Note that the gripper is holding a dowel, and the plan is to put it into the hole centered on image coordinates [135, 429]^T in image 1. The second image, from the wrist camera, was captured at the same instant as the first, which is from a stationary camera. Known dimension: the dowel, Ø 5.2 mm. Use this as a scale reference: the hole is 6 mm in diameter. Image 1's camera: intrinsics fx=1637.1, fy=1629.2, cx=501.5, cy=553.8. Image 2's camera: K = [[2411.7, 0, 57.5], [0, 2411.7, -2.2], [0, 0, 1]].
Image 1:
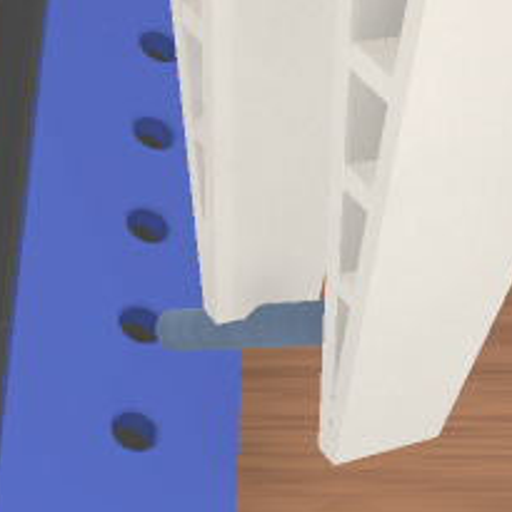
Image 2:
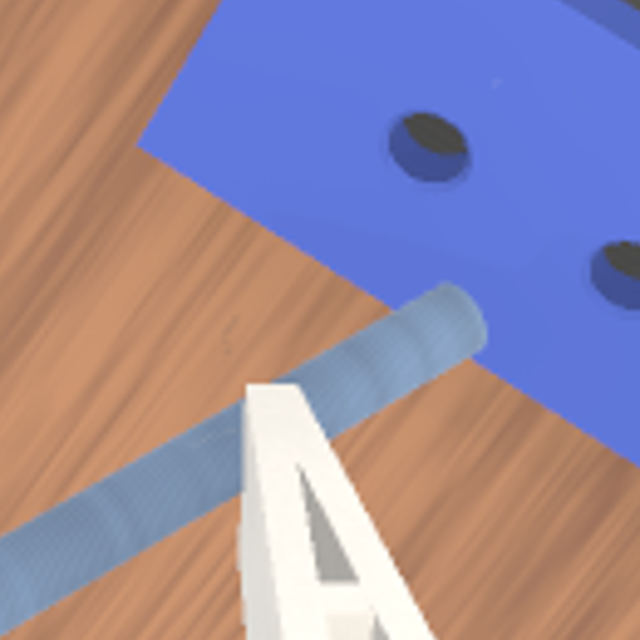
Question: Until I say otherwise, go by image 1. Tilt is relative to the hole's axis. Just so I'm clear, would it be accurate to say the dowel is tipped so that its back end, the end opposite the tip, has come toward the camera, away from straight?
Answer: Yes
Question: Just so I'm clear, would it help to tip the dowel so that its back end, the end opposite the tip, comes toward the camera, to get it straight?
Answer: No
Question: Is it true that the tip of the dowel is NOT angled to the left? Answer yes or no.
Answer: no
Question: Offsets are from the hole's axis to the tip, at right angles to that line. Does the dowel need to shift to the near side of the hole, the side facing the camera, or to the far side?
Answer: near
